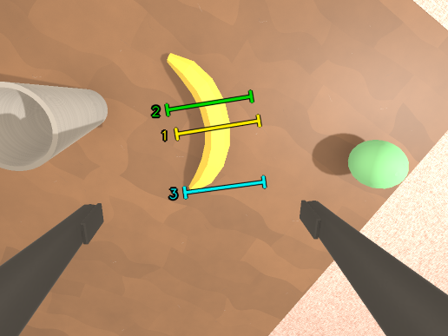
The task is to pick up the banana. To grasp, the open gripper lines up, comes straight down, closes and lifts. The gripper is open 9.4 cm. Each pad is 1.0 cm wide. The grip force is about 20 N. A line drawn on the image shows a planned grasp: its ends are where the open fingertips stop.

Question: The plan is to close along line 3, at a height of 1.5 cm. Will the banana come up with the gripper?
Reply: No.
